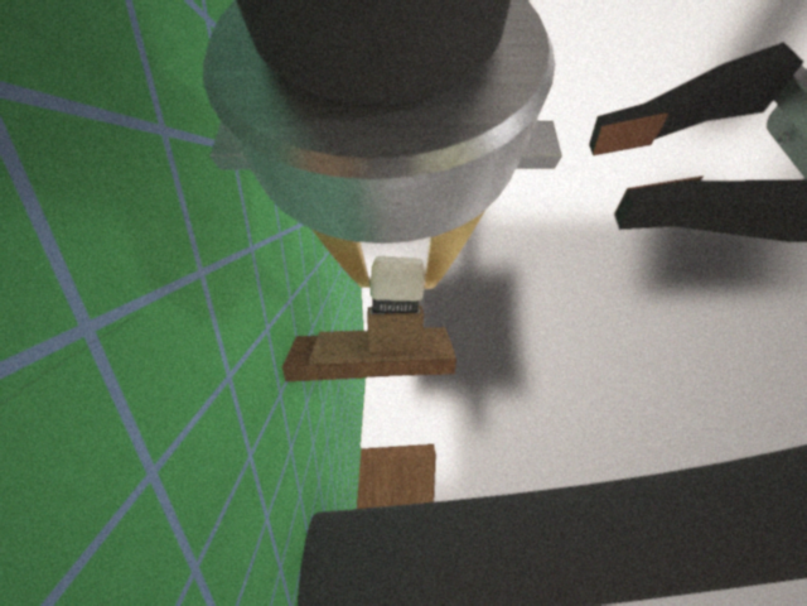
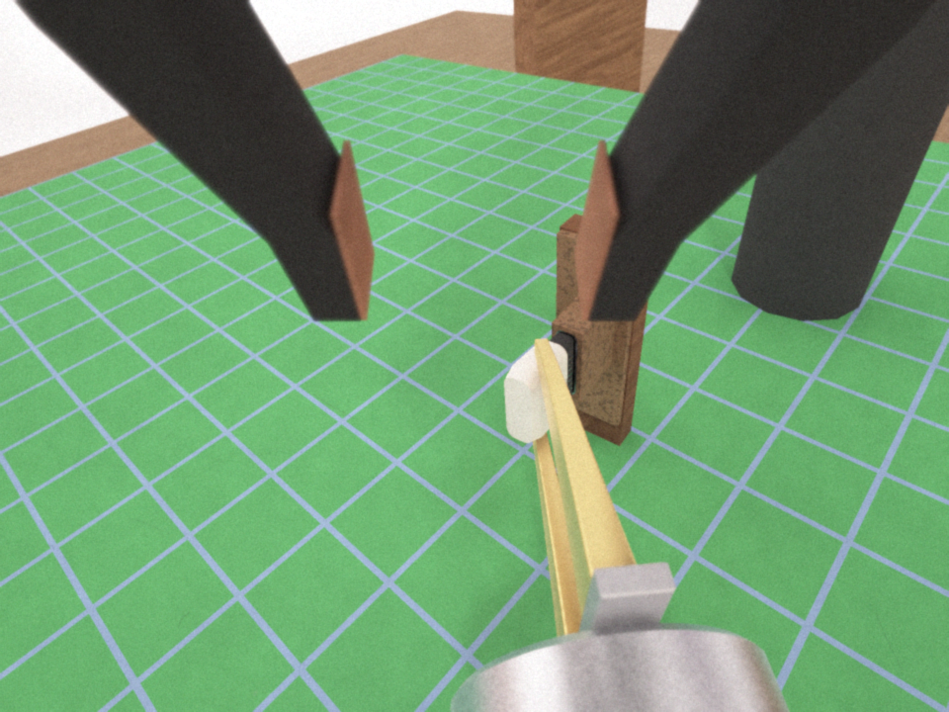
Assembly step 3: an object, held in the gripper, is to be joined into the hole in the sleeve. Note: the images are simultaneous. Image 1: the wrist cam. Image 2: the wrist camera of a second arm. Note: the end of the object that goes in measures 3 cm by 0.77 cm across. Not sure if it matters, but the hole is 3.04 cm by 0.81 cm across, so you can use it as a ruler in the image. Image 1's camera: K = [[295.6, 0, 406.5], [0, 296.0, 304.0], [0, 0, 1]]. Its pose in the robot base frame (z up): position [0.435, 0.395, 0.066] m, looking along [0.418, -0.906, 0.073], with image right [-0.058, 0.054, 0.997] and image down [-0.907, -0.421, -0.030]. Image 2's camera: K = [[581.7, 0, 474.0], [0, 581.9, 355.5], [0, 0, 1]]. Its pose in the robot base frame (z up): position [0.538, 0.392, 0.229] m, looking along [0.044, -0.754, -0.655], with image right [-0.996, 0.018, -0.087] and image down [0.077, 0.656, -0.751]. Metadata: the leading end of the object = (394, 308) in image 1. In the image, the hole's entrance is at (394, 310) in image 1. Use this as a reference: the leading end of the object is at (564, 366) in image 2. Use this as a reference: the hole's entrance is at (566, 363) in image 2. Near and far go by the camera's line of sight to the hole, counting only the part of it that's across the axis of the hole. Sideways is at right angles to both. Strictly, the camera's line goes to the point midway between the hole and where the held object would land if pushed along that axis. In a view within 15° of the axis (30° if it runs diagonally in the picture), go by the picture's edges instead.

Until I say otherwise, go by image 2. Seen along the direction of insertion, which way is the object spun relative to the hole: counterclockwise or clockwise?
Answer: It's spun counterclockwise.

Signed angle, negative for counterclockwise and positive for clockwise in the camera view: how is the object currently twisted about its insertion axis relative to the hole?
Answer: -3°
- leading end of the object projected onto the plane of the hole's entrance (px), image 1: (394, 310)
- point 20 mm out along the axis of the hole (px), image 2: (539, 393)

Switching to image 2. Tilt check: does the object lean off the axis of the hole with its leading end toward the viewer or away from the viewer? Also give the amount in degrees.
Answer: 5° away

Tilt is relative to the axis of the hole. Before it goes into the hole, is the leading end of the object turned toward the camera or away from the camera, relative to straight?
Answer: away
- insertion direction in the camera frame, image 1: [-0.01, 0.89, 0.46]
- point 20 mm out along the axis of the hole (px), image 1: (394, 281)

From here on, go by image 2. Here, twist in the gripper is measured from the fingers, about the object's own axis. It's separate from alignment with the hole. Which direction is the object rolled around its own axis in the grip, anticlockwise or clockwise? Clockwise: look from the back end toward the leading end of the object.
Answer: anticlockwise
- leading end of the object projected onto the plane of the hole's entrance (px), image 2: (566, 363)
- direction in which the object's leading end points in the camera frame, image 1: [-0.10, 0.89, 0.44]
